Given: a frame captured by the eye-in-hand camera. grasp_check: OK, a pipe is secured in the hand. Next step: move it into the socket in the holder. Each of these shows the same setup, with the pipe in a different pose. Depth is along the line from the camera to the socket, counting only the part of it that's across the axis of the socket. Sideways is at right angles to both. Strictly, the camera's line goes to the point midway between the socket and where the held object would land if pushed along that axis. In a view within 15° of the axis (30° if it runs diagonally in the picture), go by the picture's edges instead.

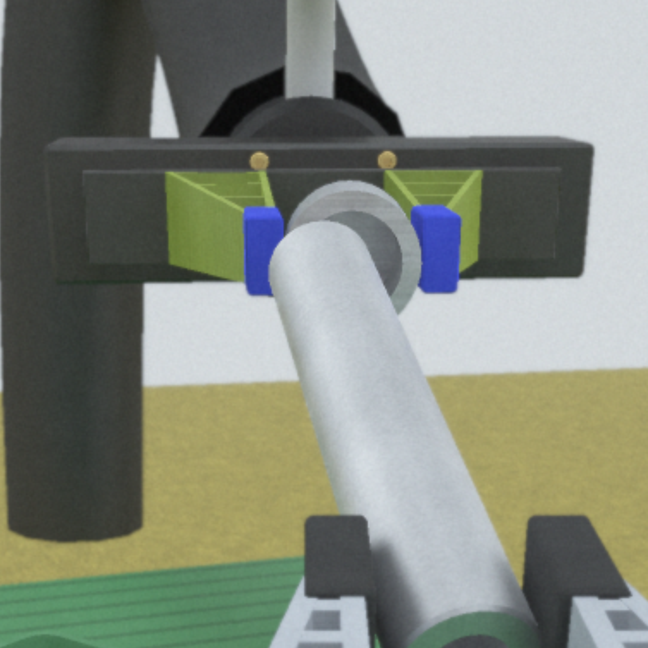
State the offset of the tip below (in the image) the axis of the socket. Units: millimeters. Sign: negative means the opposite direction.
-0.5
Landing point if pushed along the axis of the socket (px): (319, 261)

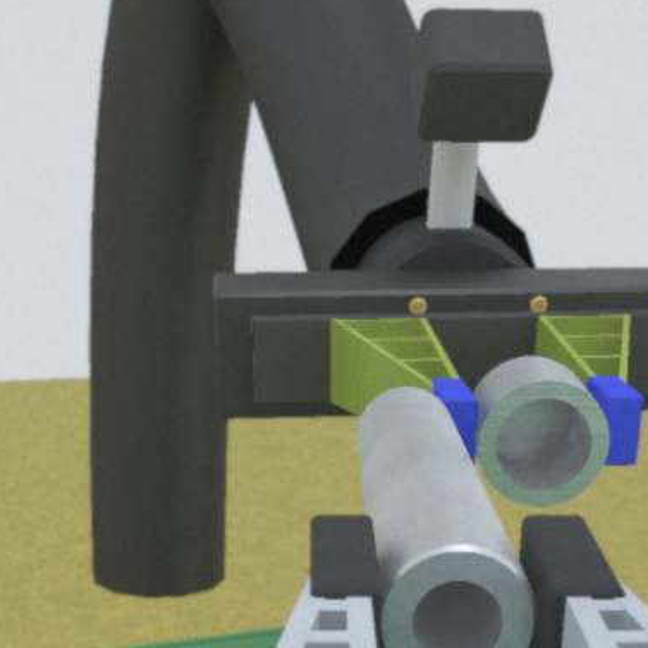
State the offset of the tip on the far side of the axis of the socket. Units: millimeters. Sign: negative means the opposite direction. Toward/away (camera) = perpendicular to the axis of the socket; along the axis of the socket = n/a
-17.4
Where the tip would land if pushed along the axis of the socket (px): (402, 423)

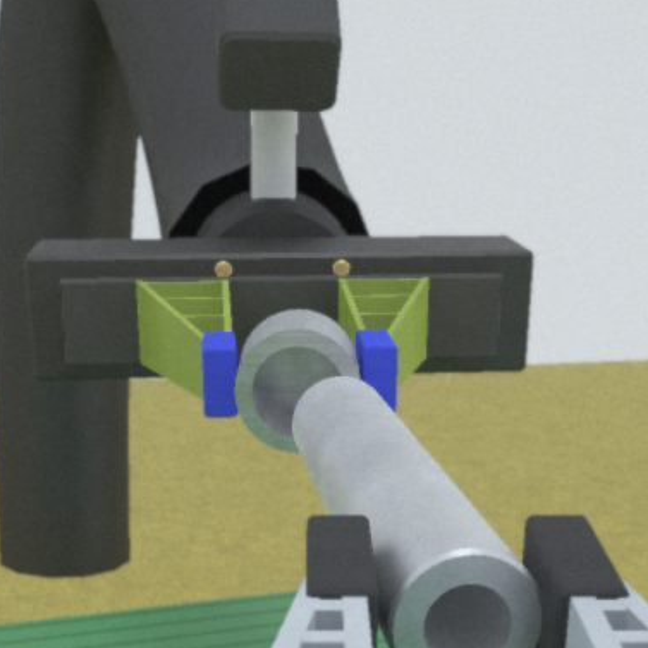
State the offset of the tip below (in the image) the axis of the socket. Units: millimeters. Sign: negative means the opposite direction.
0.7
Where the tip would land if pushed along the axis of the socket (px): (337, 395)

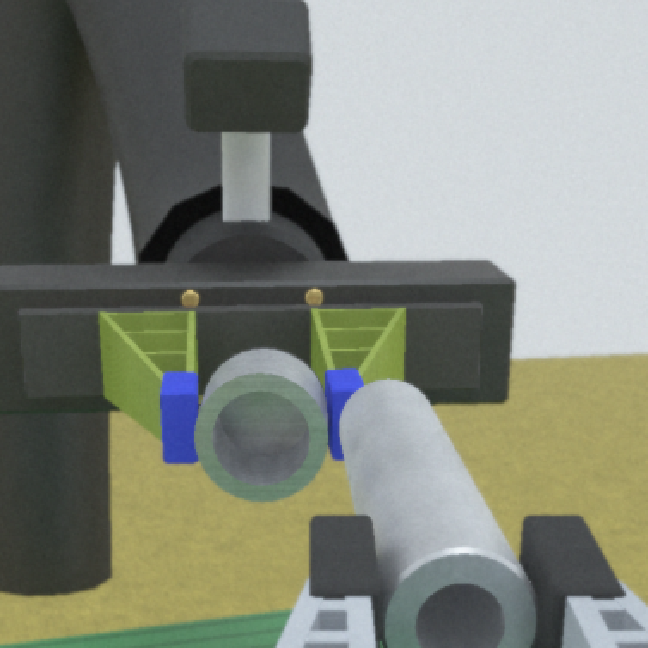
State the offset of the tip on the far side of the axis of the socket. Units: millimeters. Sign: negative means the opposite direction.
-2.8
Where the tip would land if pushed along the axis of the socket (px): (386, 422)

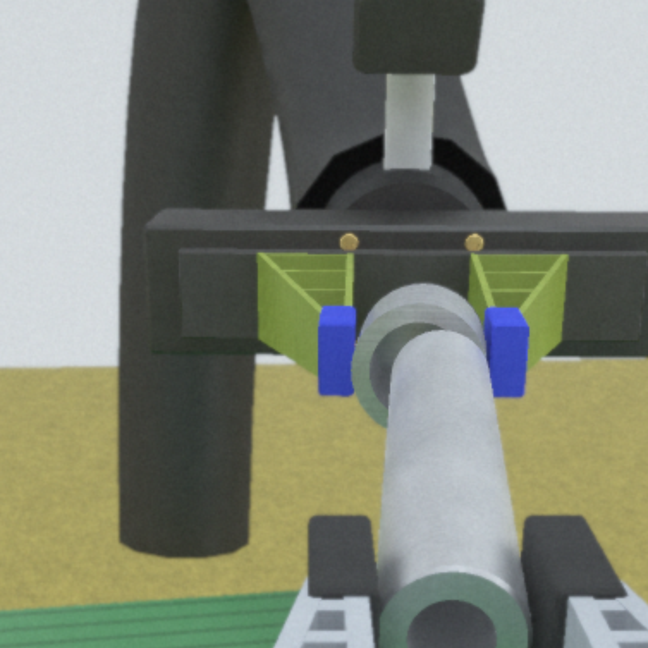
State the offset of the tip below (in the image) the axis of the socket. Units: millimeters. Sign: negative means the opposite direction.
-0.2
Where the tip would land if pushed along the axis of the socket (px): (440, 371)
